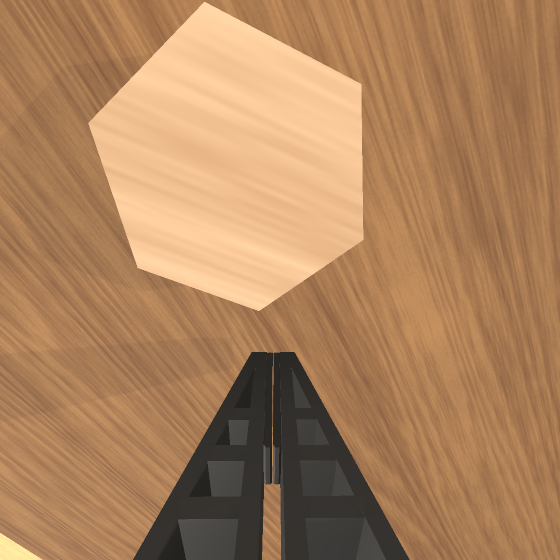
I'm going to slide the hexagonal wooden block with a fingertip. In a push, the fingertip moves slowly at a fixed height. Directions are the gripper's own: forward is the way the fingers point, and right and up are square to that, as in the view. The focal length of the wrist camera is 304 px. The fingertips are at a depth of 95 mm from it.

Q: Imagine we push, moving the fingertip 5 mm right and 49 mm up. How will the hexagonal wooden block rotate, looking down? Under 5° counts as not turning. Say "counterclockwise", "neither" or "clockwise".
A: counterclockwise

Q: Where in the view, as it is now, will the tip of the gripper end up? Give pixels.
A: [295, 211]

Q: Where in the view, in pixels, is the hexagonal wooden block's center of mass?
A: [242, 180]

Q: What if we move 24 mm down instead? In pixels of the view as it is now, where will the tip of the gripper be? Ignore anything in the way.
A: [272, 424]

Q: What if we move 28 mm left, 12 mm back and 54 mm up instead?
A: [133, 193]

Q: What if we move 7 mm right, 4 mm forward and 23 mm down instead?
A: [293, 413]

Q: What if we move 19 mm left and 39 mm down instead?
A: [220, 455]
